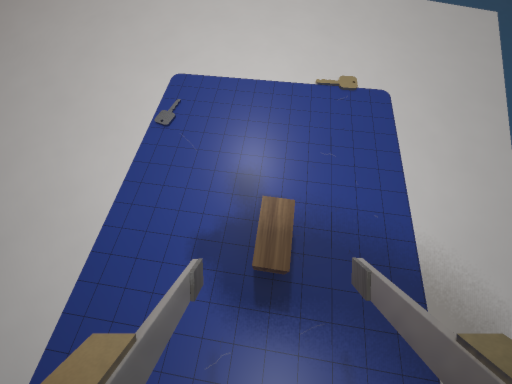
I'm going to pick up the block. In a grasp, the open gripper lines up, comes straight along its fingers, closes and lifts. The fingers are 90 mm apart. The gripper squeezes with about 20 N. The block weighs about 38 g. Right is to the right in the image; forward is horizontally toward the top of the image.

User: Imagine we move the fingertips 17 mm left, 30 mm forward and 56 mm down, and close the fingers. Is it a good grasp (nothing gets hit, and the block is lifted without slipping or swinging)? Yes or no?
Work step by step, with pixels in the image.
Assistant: Open fingertips: (203, 240) and (301, 239)
Their height above the table: 15 mm
Way in: clear.
The fingers overlap it by 31 mm from their tips.
Width at the pads: 28 mm
Once gripped, the pads press on it head-on.
Weight: about 38 g
Center of mass: (273, 235)
The pads can hold that.
Answer: Yes
